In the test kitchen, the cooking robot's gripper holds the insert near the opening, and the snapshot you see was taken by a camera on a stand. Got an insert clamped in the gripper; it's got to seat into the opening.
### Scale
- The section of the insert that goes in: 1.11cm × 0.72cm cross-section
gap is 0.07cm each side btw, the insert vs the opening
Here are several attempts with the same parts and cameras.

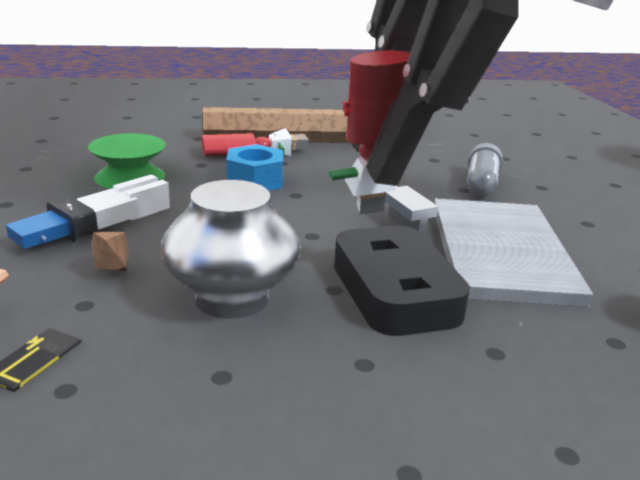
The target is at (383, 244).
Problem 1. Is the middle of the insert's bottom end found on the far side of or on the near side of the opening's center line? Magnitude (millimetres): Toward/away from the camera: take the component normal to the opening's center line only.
near side, 1.4 mm
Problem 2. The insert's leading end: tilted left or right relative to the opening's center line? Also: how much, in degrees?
0°
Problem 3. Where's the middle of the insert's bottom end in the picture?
(368, 208)
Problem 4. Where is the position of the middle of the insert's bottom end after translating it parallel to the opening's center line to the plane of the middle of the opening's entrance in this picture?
(365, 244)

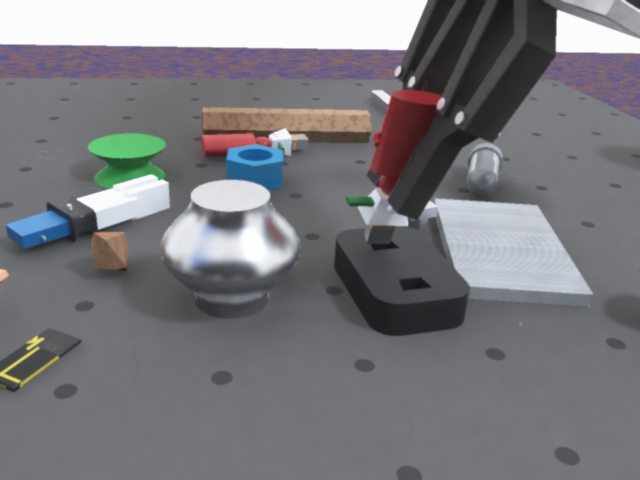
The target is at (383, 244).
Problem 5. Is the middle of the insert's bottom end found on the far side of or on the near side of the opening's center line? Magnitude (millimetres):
near side, 1.5 mm
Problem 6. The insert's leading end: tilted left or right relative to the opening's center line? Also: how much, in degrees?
left, 10°
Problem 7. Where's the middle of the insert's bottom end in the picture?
(375, 239)
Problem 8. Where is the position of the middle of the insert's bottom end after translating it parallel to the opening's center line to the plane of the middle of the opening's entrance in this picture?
(374, 245)

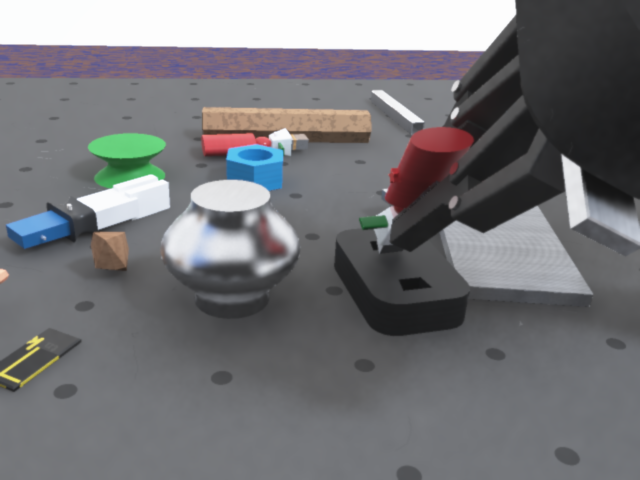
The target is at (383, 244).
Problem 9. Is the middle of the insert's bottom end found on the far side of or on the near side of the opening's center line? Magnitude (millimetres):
near side, 4.8 mm
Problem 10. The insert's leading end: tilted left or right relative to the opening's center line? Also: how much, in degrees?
left, 12°
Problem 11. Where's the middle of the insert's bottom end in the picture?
(388, 246)
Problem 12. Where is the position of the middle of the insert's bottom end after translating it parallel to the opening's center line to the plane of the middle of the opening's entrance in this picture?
(387, 250)

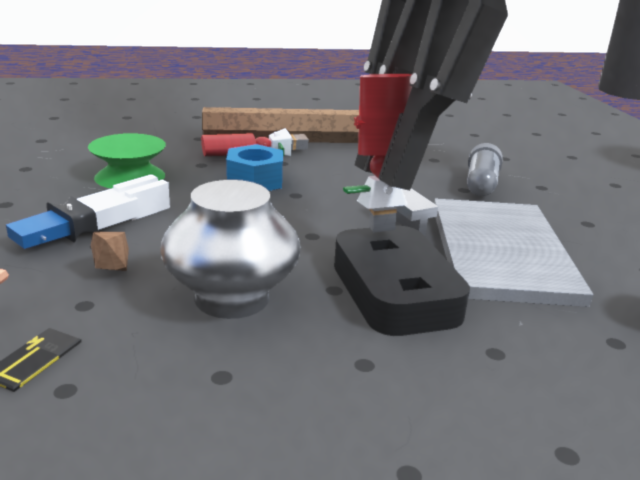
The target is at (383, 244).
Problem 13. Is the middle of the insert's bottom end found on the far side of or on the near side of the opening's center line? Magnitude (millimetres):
far side, 10.1 mm
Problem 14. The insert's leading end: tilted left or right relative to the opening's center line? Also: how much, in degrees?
right, 4°
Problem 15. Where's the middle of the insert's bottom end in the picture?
(380, 229)
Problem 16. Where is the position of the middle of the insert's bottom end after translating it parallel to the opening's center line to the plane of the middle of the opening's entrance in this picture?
(380, 234)

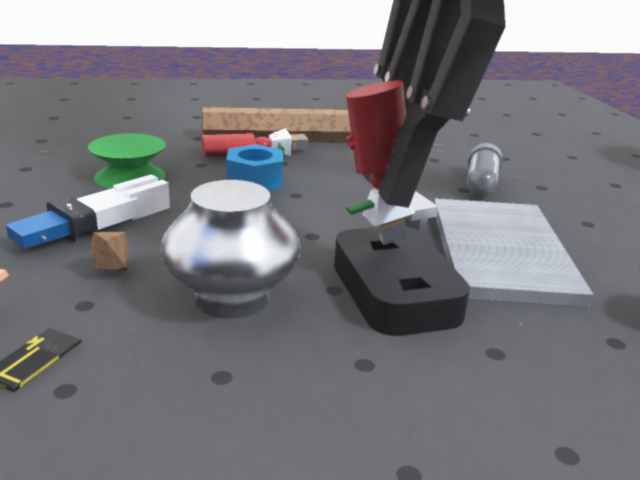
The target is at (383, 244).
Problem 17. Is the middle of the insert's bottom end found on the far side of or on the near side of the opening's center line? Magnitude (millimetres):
far side, 1.4 mm
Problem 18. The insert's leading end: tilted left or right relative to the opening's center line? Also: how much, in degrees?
right, 11°
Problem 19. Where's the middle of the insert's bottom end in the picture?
(391, 238)
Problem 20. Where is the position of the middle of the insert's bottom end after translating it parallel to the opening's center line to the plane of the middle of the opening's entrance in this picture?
(390, 244)

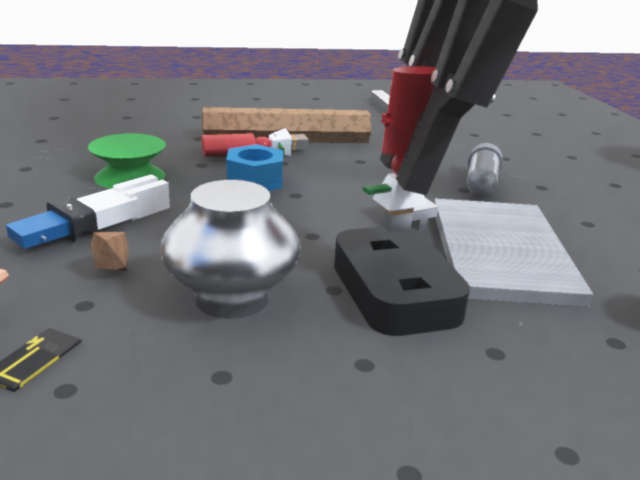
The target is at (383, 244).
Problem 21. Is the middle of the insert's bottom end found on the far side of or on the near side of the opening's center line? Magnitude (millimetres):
near side, 1.5 mm
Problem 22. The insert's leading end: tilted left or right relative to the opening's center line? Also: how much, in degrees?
left, 2°
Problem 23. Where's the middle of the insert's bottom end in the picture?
(395, 227)
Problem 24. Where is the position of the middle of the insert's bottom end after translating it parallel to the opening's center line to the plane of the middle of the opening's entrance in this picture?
(392, 247)

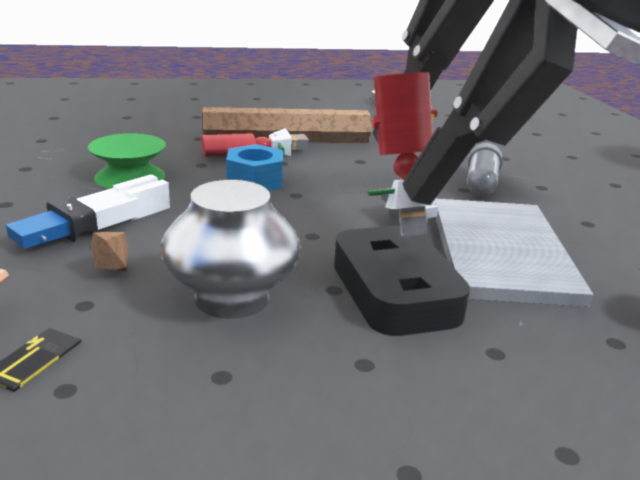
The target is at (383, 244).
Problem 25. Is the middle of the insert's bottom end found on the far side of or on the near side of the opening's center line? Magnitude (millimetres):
near side, 0.4 mm
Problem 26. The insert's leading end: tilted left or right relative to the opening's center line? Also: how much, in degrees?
right, 11°
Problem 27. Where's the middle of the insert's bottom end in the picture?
(412, 234)
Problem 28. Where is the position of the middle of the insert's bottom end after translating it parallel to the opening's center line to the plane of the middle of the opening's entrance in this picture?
(410, 248)

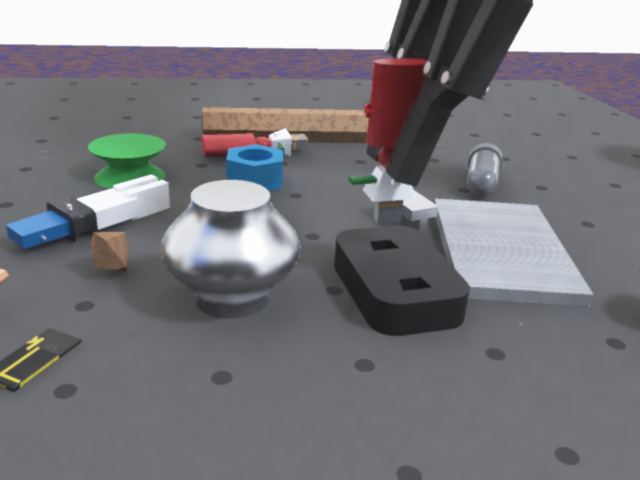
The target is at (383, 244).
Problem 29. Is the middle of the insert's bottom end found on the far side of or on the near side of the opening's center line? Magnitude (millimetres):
0.0 mm
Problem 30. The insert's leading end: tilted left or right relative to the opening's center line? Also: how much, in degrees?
0°
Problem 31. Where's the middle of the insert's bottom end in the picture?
(385, 220)
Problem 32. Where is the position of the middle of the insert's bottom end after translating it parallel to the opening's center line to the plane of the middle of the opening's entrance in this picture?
(383, 244)
